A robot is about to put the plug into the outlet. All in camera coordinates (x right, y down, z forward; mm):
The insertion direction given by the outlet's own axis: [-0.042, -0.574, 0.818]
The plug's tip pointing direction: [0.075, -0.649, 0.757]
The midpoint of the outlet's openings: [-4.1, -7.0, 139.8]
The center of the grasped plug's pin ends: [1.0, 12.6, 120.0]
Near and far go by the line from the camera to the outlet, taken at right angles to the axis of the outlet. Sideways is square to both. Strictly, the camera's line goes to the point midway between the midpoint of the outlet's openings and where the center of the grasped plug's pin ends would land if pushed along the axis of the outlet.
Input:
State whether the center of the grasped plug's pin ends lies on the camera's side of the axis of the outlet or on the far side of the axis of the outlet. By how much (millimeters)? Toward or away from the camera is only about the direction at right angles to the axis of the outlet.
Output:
far side, 4.8 mm

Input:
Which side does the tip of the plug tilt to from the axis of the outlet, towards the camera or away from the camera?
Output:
towards

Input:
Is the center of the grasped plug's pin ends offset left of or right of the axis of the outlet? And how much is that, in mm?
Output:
right, 3.7 mm

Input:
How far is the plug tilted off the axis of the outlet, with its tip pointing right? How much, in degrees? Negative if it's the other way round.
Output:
7
